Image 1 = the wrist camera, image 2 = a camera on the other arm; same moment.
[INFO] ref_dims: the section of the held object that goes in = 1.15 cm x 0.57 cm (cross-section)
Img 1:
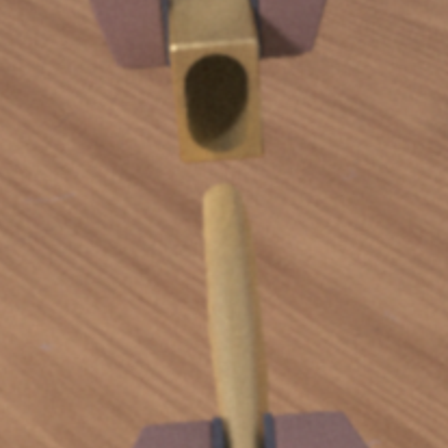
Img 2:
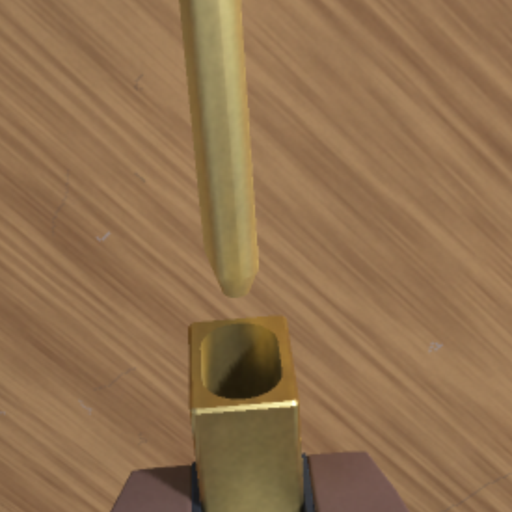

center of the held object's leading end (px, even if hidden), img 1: [227, 205]
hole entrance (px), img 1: [218, 104]
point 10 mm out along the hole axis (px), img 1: [220, 135]
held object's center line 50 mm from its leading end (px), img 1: [244, 422]
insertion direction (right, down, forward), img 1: [-0.04, -0.54, 0.84]
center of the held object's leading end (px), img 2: [233, 283]
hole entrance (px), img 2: [240, 359]
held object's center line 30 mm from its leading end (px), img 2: [213, 55]
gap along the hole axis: 0.5 mm
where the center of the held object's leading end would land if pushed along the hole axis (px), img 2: [233, 287]
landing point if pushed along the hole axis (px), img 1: [227, 203]

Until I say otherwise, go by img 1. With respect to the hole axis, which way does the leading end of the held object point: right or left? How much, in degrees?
0°

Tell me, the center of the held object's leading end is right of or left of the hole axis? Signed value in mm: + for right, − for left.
+0.1

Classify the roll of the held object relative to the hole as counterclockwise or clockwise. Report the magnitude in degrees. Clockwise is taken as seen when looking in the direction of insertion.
counterclockwise, 10°

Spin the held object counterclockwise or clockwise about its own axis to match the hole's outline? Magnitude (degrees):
clockwise, 10°

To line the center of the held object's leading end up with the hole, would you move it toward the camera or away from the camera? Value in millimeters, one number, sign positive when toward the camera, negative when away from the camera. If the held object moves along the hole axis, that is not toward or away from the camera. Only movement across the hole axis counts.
+15.9

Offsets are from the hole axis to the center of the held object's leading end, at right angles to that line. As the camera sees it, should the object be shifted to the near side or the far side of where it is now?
the near side
